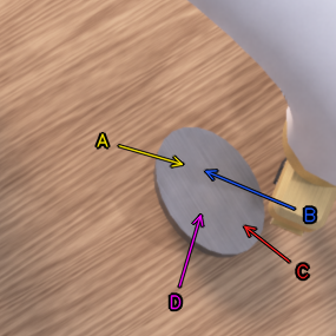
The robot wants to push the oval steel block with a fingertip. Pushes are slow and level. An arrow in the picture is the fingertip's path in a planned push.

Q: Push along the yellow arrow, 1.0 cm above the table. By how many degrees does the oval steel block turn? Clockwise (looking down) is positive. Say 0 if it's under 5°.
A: 12
